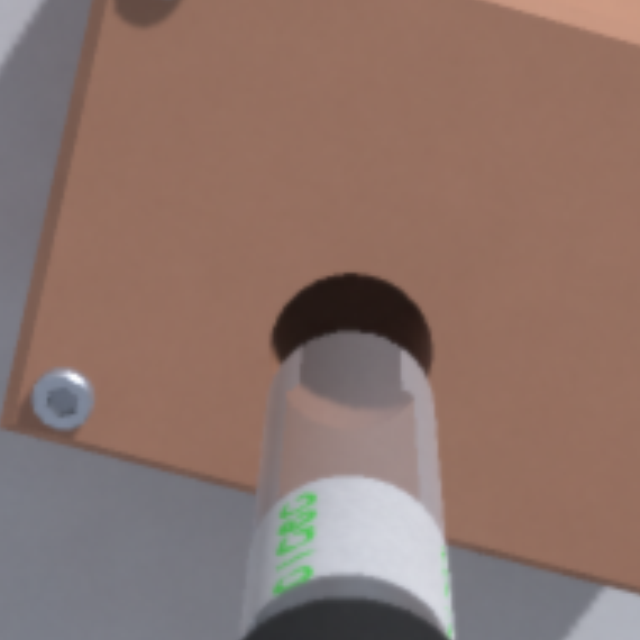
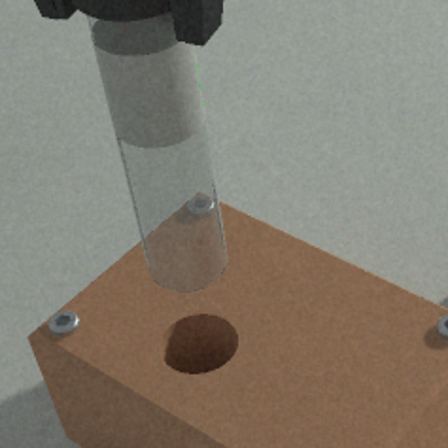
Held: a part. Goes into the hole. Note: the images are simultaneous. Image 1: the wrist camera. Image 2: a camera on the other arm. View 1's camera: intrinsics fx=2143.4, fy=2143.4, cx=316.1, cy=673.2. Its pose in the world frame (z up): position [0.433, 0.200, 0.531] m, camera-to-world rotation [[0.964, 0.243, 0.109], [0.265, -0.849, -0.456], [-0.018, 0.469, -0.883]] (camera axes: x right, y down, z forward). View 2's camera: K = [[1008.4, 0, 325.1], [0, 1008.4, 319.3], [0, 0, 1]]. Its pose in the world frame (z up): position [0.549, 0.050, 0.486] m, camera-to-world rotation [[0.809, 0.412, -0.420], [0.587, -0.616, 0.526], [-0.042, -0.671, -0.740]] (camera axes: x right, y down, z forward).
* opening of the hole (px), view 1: (351, 352)
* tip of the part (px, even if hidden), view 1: (350, 407)
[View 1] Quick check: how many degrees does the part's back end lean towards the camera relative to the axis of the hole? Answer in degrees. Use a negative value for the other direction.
0
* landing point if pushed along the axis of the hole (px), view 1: (350, 334)
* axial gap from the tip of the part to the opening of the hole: 19.1 mm
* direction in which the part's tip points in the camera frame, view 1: [0.02, -0.47, 0.88]
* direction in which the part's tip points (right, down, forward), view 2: [0.04, 0.67, 0.74]
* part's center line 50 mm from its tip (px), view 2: (138, 17)
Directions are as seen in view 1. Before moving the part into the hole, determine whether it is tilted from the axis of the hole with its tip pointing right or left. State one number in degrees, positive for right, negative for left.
0
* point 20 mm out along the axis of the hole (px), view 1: (350, 431)
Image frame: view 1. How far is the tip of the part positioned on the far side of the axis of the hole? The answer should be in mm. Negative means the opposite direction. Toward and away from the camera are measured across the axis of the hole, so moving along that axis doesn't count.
-1.8
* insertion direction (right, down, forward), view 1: [0.02, -0.47, 0.88]
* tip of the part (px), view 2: (188, 266)
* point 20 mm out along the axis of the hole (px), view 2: (183, 269)
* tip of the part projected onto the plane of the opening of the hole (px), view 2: (202, 336)
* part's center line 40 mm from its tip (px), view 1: (347, 617)
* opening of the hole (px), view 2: (199, 343)
